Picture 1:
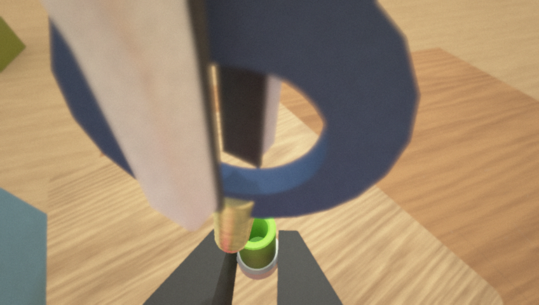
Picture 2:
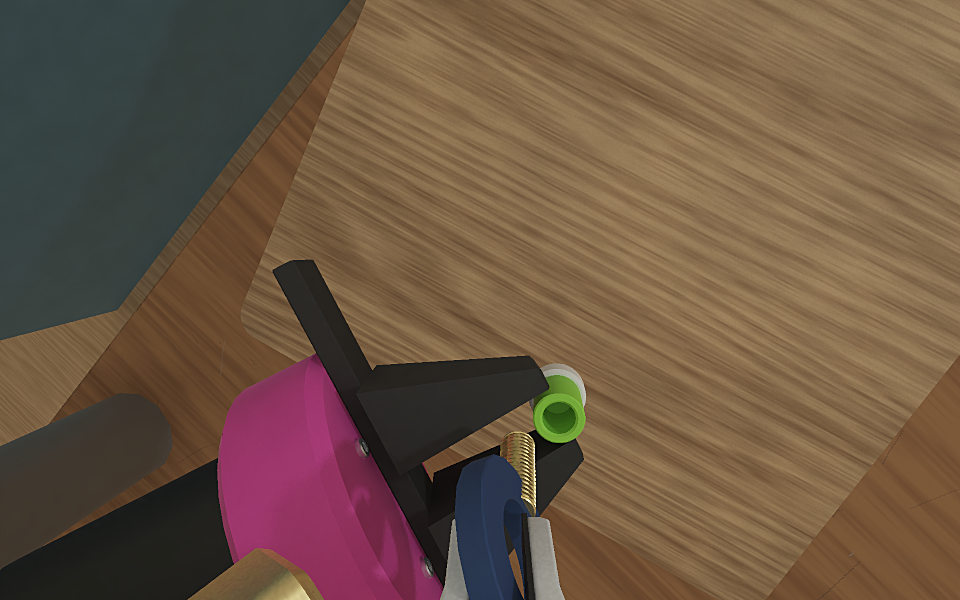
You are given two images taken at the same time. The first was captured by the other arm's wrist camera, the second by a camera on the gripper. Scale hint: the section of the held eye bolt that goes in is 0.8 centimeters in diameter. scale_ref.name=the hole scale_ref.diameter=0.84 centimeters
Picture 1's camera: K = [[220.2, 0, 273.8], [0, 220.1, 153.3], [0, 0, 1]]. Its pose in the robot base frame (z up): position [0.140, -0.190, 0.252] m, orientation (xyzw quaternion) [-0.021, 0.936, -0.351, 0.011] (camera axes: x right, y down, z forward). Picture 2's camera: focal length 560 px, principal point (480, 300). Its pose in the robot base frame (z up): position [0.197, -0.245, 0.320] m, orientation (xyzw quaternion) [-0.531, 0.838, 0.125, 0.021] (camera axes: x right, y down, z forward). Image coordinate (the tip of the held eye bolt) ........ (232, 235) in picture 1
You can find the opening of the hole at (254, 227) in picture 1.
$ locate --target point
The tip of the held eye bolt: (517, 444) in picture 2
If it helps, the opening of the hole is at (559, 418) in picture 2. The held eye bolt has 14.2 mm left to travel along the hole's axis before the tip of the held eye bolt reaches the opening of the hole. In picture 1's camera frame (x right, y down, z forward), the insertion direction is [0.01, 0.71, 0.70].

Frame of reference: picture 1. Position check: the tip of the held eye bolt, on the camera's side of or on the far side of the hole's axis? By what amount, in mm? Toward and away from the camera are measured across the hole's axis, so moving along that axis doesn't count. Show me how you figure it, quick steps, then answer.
Picture 1: leading end at (232, 235), hole at (254, 227)
Picture 2: leading end at (517, 444), hole at (559, 418)
Let g be the gap along the axis, d the offset away from picture 1's camera, and s the offset to the right in picture 1
s ≈ -6.2 mm
In picture 1 it looks -0.8 mm out along the axis: 0.46 g + 0.89 d + 0.08 s = -0.8
In picture 2 it looks 5.1 mm out along the axis: 0.36 g - 0.59 d + 0.72 s = 5.1
Solving: g = 14.1 mm, d = -7.6 mm
So: Camera's side, 7.6 mm

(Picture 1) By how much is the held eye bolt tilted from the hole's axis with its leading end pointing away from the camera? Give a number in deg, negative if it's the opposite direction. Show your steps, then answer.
Leading end at (232, 235)
30 mm back along its center line: (240, 153)
If it were straight, that would be at (201, 138)
The difference has a component of 18.8 px towards the camera
At about 4.88 px/mm, that's 18.8 / 4.88 = 3.9 mm
Its rear end leans asin(3.9 / 30) = 7° that way, so its leading end points away from the camera
So: 7

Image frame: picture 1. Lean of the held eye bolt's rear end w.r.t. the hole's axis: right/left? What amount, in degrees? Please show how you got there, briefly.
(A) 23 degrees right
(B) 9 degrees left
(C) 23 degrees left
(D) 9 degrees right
Leading end at (232, 235)
30 mm back along its center line: (240, 153)
If it were straight, that would be at (201, 138)
The difference has a component of 35.8 px right
At about 7.6 px/mm, that's 35.8 / 7.6 = 4.7 mm
Its rear end leans asin(4.7 / 30) = 9° that way, so its leading end points left
So: D

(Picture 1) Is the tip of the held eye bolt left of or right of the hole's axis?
Left
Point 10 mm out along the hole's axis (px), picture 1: (252, 210)
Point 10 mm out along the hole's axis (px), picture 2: (560, 434)
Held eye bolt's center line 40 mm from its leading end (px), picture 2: (513, 590)
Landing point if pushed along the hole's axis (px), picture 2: (520, 421)
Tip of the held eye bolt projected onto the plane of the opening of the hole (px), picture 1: (239, 258)
